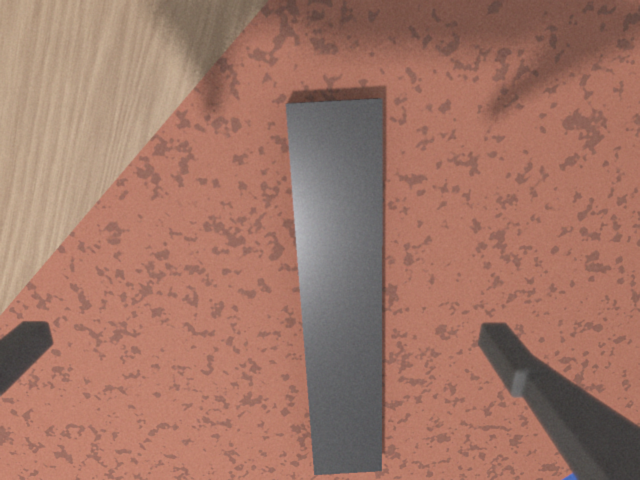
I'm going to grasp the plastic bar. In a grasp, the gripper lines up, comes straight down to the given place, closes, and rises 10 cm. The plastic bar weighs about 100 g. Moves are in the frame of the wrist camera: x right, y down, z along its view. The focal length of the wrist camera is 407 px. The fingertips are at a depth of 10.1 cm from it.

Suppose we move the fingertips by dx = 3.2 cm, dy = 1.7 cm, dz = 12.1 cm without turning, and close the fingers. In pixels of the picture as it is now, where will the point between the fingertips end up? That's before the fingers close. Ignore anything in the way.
(354, 312)

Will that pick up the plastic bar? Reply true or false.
true

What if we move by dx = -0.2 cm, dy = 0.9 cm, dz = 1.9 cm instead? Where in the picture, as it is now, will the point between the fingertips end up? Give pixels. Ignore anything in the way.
(270, 347)

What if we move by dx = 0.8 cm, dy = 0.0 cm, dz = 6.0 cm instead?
(308, 298)

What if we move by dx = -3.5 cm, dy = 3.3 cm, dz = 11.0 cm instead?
(228, 348)

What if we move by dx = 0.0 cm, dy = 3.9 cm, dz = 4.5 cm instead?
(284, 412)

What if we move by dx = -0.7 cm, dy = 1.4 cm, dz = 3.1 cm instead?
(258, 353)

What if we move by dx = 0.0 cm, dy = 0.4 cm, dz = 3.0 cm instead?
(280, 325)

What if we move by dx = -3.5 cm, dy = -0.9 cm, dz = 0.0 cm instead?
(125, 296)

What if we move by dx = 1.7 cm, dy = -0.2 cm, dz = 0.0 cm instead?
(335, 327)
